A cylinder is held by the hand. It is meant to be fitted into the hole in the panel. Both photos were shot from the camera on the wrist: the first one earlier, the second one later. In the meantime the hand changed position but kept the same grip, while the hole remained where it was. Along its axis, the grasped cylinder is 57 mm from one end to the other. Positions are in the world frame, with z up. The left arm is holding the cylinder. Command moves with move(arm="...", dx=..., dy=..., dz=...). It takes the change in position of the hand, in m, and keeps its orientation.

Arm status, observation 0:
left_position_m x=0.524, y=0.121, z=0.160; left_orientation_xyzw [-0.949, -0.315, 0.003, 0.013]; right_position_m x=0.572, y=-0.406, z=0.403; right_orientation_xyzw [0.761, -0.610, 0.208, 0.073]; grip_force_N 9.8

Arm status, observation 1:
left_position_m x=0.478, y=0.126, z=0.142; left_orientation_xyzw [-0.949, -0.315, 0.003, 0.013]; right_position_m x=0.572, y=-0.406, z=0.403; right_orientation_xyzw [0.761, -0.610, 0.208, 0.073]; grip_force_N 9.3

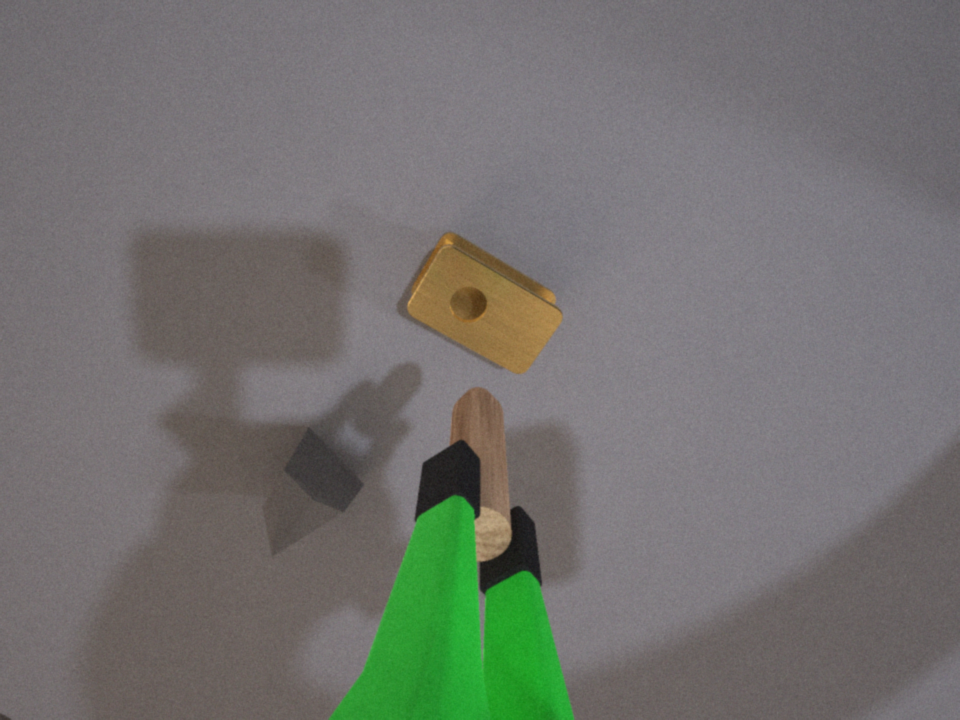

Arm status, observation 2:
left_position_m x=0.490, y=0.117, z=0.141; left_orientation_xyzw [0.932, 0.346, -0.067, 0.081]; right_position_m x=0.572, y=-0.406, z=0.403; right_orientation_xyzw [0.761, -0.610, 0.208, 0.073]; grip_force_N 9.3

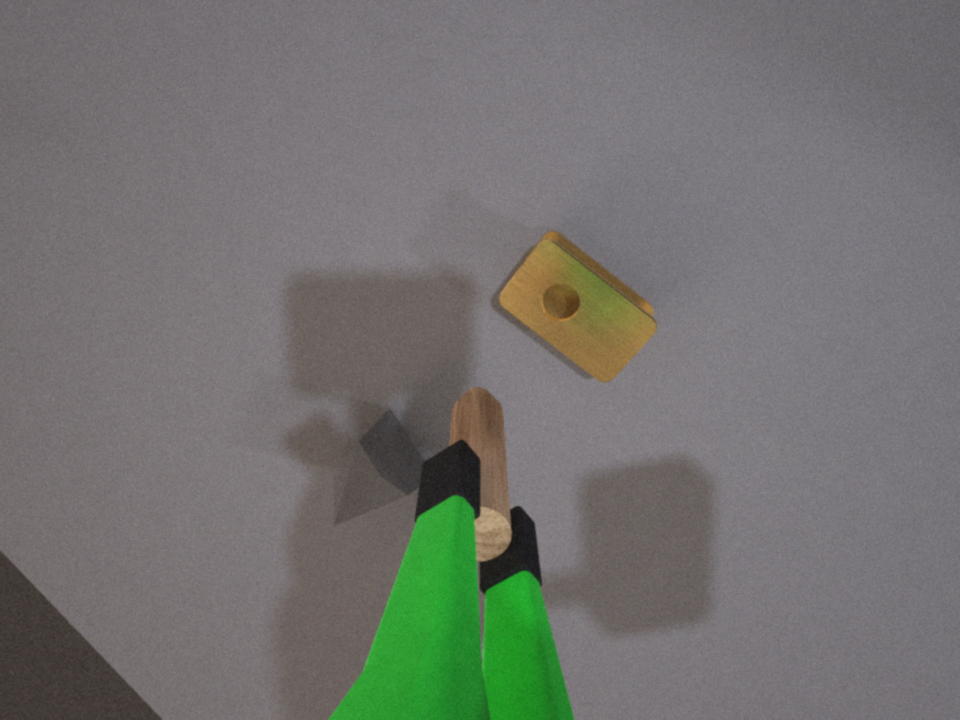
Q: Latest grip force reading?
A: 9.3 N
